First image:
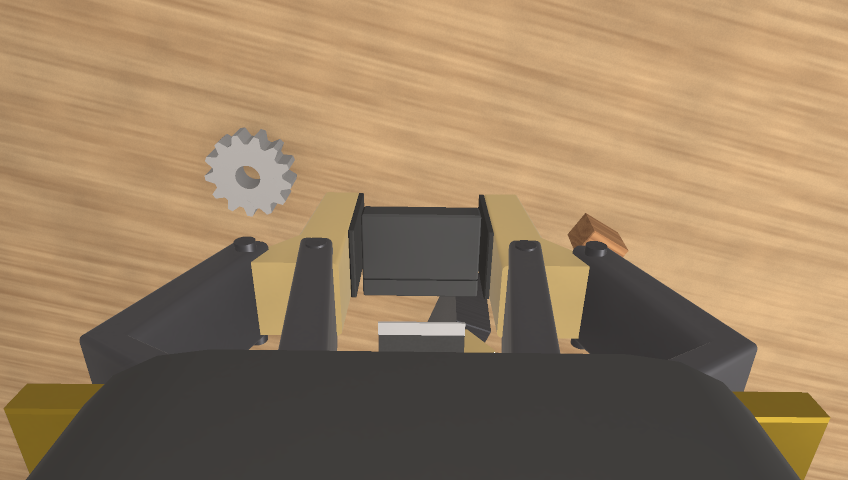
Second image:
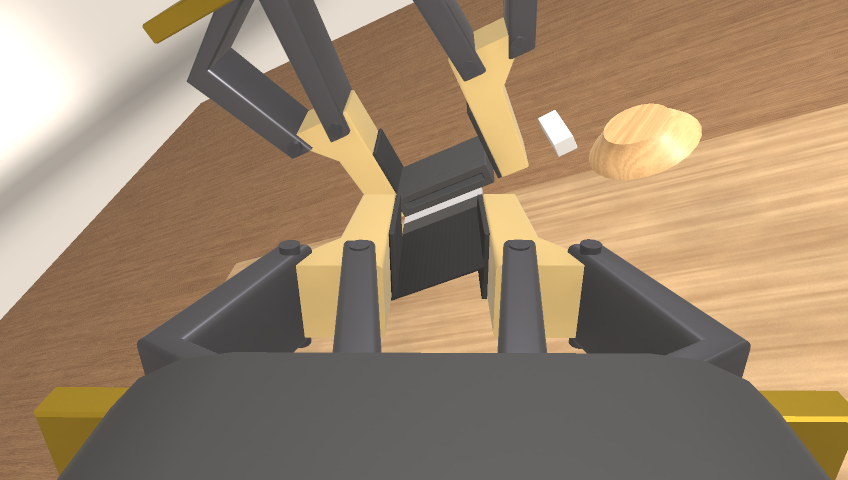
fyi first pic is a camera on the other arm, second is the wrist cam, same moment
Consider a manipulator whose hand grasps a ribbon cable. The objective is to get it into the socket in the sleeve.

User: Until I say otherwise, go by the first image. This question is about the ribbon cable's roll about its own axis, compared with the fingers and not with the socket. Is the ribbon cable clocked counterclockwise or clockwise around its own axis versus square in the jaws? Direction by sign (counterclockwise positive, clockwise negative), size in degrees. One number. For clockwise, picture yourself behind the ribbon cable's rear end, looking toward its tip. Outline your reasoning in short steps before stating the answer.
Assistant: Across its tip, its midline runs from (379, 322) to (464, 323)
Square in the fingers, that would run from (381, 331) to (459, 313)
So it's rolled about 25° counterclockwise
Final answer: 25
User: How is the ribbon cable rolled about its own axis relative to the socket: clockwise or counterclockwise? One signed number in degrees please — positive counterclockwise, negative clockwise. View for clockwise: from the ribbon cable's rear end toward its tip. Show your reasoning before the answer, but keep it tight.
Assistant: Across its tip, its midline runs from (379, 322) to (464, 323)
Matched to the socket, that would run from (379, 322) to (464, 323)
So it's rolled about 0°
Final answer: 0
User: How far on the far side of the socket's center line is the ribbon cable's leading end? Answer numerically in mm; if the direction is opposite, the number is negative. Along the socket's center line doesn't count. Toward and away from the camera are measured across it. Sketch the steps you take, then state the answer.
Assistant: The first image: tip at (421, 322), socket at (420, 290)
The second image: tip at (443, 203), socket at (444, 191)
Let g be the gap along the axis, d the offset away from the first image's camera, and s the offset to the right in the first image
s ≈ 0.5 mm
In the first image it looks 9.2 mm out along the axis: 0.89 g - 0.46 d = 9.2
In the second image it looks 3.7 mm out along the axis: 0.48 g + 0.77 d - 0.43 s = 3.7
Solving: g = 9.8 mm, d = -1.0 mm
Final answer: -1.0
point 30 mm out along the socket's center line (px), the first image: (419, 378)
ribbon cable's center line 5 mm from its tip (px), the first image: (421, 337)
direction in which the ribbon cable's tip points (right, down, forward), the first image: [0.01, -0.93, -0.38]
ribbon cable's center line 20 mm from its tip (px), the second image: (440, 240)
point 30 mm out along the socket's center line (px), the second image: (439, 244)
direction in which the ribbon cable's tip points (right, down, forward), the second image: [0.07, -0.55, 0.83]
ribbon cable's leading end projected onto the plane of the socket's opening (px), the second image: (444, 188)
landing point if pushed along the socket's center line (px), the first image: (422, 292)
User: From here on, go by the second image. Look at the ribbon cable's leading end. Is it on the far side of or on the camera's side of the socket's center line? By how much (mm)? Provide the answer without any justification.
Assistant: 1.1 mm to the camera's side
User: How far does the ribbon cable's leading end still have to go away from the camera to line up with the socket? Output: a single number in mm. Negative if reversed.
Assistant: 1.1
